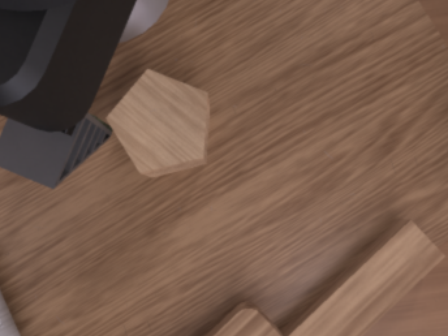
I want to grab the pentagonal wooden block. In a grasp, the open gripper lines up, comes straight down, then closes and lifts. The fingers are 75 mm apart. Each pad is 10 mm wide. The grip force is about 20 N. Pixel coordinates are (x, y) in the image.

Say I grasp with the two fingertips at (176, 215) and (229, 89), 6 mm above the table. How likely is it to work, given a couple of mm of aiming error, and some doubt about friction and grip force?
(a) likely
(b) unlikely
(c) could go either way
c
